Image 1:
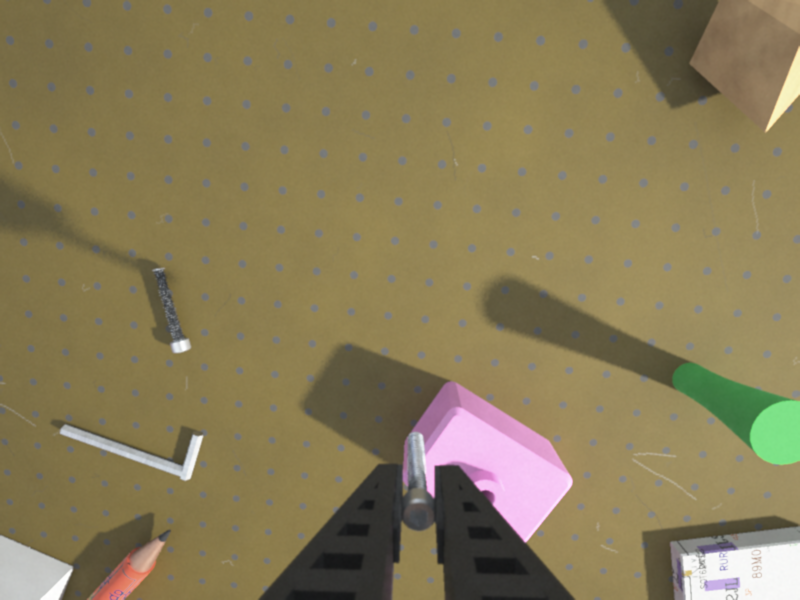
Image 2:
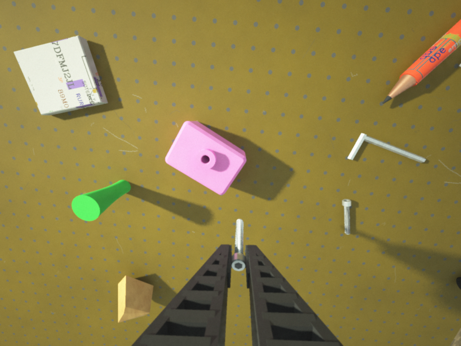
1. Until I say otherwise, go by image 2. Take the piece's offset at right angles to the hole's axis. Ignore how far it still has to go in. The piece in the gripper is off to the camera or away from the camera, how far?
Away from the camera, 24.6 mm.
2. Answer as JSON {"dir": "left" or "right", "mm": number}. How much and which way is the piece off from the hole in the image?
{"dir": "right", "mm": 28.5}
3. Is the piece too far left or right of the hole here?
right
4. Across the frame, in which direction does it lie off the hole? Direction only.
right
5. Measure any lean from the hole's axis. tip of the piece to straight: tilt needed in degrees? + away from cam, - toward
+4°
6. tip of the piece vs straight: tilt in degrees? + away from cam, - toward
-4°
